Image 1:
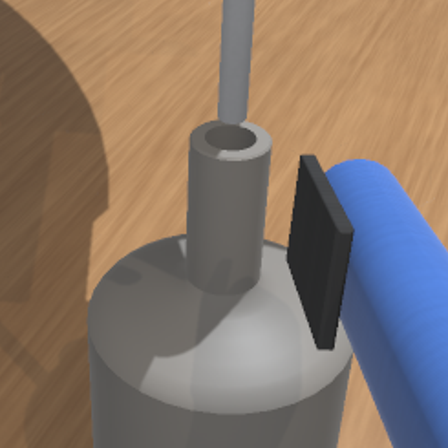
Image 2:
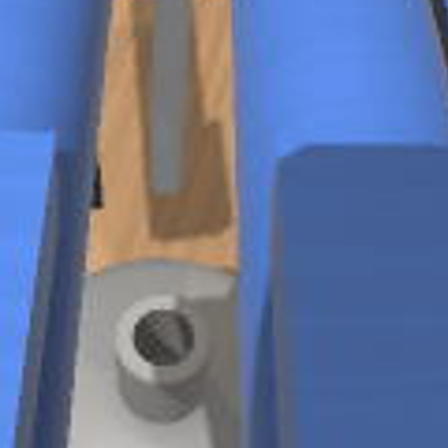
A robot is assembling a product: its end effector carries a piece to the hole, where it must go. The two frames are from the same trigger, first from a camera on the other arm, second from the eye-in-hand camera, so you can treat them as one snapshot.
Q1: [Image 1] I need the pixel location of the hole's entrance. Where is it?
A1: [230, 137]
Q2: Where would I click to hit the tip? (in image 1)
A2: [232, 116]
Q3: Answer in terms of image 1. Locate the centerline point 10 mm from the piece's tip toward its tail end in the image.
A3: [235, 58]
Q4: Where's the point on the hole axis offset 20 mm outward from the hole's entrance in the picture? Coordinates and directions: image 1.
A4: [236, 35]
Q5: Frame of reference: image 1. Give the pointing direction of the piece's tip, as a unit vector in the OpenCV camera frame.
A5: [0.01, 0.81, 0.59]
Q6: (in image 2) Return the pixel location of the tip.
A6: [165, 181]
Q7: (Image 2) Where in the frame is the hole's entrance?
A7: [163, 337]
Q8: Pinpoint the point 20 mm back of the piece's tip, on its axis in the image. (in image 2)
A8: [167, 117]
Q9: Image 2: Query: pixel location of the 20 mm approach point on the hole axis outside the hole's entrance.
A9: [165, 300]
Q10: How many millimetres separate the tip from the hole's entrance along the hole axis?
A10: 15 mm
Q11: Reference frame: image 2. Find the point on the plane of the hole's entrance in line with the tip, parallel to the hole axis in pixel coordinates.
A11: [164, 217]
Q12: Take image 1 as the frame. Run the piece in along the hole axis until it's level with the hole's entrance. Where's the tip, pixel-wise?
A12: [227, 198]
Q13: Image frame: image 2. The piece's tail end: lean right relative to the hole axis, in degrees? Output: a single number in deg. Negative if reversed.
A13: 0
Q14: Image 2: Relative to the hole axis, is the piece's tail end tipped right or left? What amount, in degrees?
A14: 0°
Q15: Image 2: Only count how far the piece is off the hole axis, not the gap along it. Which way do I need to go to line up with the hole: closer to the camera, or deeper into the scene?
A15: Closer to the camera.
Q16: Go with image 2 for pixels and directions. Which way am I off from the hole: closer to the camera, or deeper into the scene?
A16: Deeper into the scene.
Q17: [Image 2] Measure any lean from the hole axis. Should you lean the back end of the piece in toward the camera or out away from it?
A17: toward
